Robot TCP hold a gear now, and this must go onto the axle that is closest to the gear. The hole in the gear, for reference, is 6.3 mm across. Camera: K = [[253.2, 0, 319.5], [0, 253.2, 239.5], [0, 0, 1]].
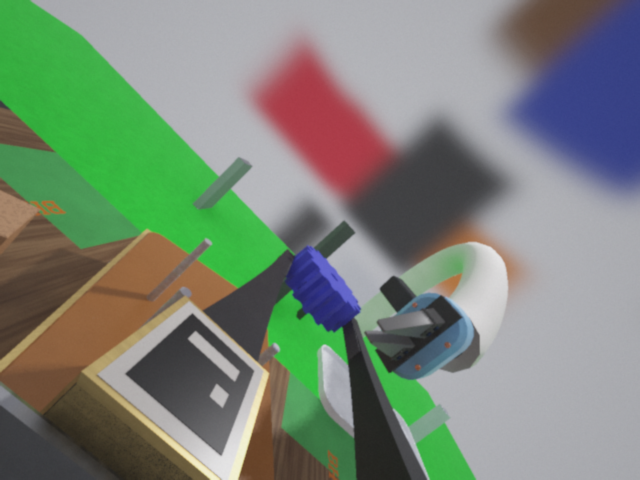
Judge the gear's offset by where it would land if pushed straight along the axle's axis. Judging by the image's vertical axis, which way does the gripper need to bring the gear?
Down

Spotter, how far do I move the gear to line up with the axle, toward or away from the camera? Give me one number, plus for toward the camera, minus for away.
+9 mm

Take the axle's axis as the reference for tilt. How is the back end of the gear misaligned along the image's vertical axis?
Tilted down
